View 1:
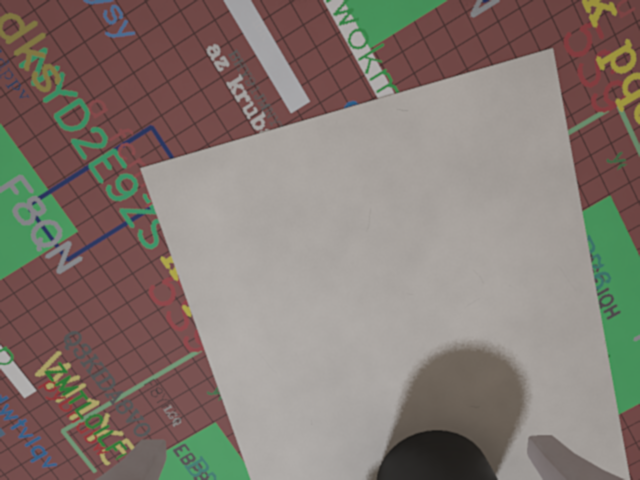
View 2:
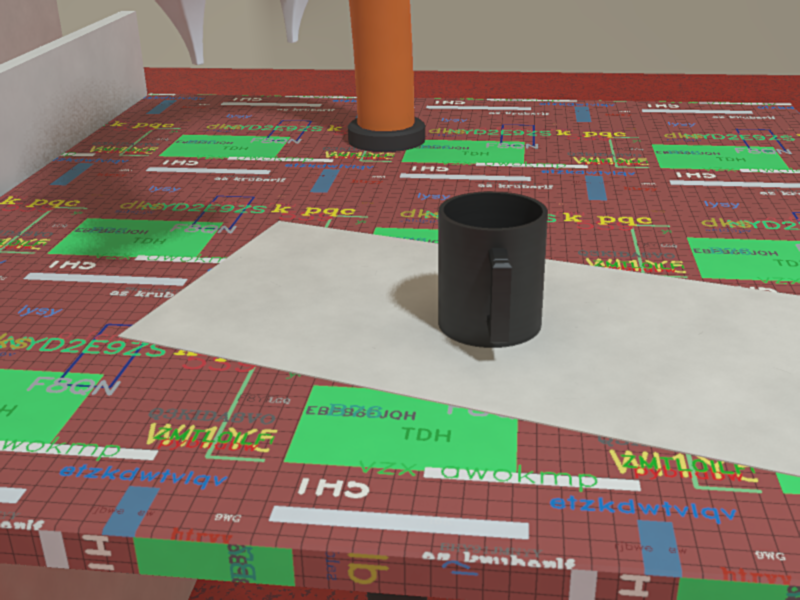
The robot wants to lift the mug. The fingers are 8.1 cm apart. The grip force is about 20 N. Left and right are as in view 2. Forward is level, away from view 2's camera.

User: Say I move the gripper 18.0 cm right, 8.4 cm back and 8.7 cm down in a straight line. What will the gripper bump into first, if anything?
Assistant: Nothing
